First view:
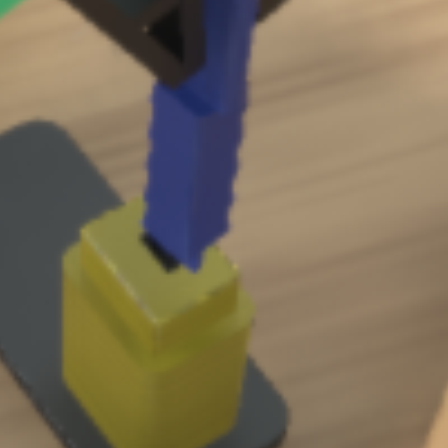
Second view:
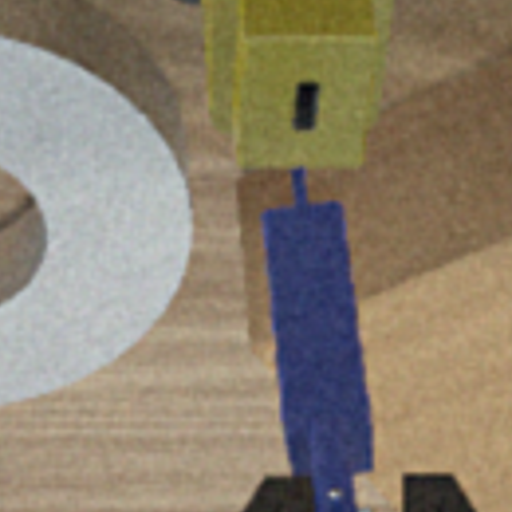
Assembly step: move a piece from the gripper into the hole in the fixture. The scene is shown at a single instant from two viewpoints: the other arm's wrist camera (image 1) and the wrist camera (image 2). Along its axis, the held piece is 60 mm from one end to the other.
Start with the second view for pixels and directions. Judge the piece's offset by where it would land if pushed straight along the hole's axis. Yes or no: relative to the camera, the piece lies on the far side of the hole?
Yes
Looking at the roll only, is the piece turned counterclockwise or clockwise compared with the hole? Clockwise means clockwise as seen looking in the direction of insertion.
counterclockwise
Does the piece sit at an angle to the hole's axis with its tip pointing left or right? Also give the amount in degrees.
0 degrees
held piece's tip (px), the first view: [182, 256]
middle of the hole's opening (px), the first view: [160, 251]
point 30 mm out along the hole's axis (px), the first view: [175, 65]
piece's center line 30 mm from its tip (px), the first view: [203, 66]
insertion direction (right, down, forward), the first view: [0.02, 0.51, 0.86]
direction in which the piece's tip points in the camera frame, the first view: [0.01, 0.50, 0.87]
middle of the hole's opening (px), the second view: [306, 106]
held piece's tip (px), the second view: [299, 186]
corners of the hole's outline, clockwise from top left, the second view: [297, 82], [319, 82], [314, 130], [293, 130]
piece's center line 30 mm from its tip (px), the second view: [333, 473]
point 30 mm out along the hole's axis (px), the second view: [341, 378]
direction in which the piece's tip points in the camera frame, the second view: [-0.11, -0.79, 0.60]
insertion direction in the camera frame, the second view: [-0.12, -0.79, 0.60]
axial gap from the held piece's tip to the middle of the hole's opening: 5.0 mm
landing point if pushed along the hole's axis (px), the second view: [294, 145]
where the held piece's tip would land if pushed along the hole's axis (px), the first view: [179, 283]
